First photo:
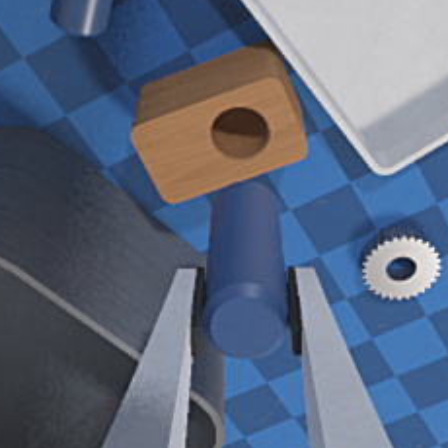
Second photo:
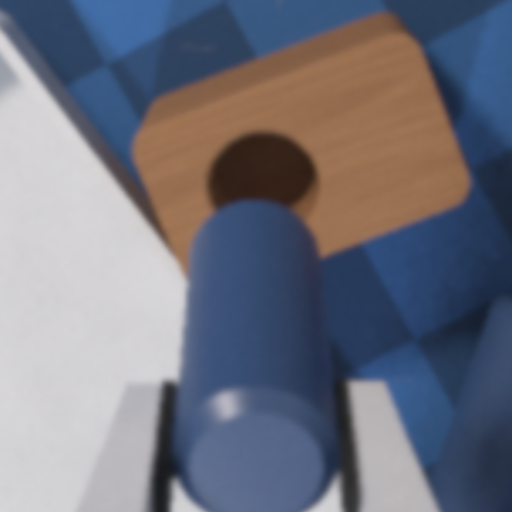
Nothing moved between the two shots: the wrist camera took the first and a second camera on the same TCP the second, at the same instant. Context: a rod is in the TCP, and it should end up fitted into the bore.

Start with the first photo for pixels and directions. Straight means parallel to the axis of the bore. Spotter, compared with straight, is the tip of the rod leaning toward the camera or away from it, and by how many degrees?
Away from the camera, 8.9°

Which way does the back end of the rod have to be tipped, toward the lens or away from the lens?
Away from the lens

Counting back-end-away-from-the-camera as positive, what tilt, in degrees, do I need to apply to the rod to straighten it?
8.9 degrees

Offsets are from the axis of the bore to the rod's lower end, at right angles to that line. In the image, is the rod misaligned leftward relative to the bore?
No
